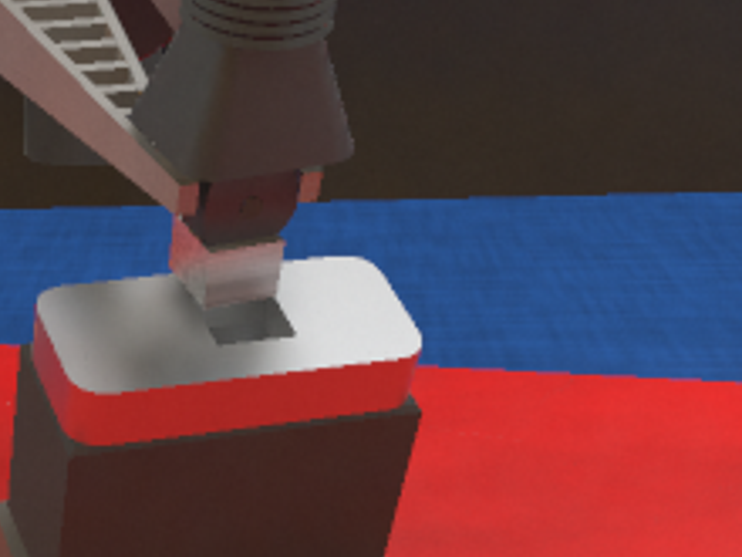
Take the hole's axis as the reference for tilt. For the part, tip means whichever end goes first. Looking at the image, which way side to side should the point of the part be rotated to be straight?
Left
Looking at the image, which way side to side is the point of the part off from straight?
Right
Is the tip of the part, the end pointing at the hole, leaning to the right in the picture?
Yes
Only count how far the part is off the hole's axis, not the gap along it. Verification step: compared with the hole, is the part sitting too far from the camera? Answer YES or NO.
YES
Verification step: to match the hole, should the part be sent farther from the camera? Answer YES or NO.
NO
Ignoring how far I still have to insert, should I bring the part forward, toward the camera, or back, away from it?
I should bring it forward.
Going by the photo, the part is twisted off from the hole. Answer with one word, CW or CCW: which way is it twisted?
CCW
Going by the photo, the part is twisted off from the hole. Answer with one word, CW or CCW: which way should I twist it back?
CW
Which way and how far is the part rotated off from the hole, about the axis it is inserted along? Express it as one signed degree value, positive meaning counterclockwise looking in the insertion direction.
+6°
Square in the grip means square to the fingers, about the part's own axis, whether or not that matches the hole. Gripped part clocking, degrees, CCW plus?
+6°
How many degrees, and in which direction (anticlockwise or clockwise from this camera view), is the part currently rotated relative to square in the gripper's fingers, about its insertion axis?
6°, anticlockwise
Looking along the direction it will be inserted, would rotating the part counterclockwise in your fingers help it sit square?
No
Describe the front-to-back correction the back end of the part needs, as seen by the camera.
Leaning toward the camera
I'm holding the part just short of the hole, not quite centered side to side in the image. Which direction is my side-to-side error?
Leftward.
